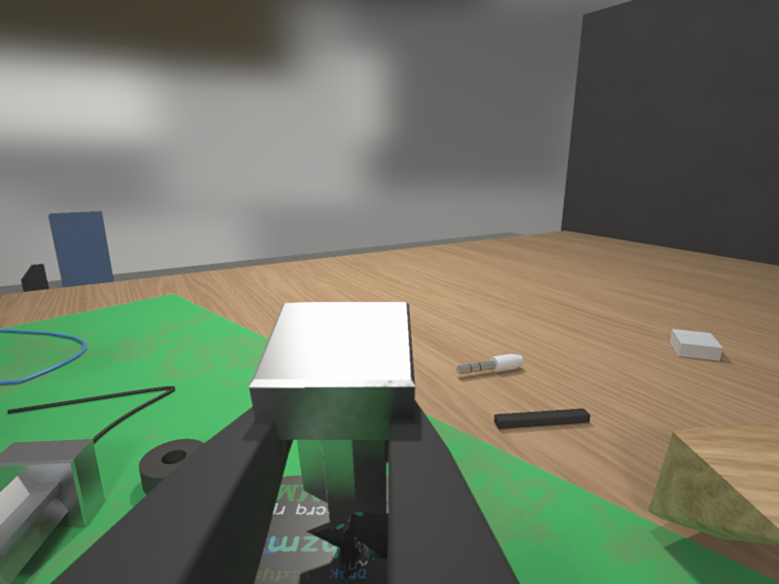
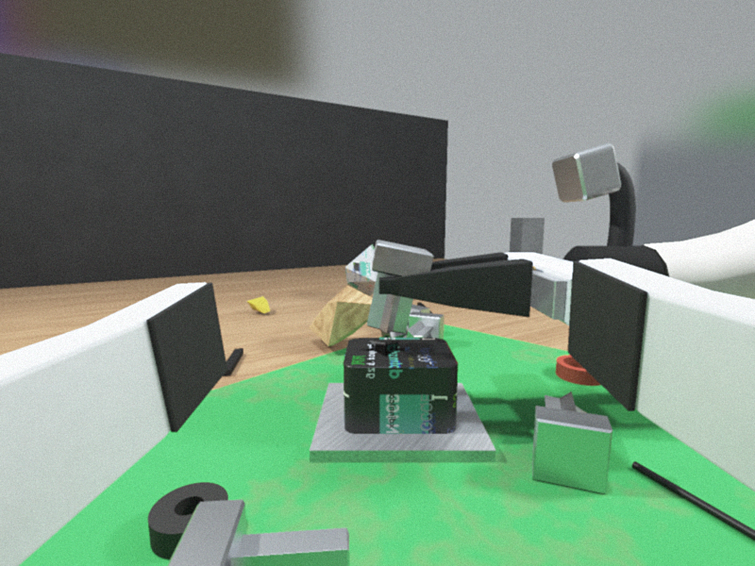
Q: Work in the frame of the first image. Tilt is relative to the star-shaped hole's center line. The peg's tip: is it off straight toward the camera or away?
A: Away, by 11.7°.

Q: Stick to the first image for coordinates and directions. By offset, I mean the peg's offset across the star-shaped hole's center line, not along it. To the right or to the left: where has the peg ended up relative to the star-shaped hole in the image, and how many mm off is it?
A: To the left, 4.5 mm
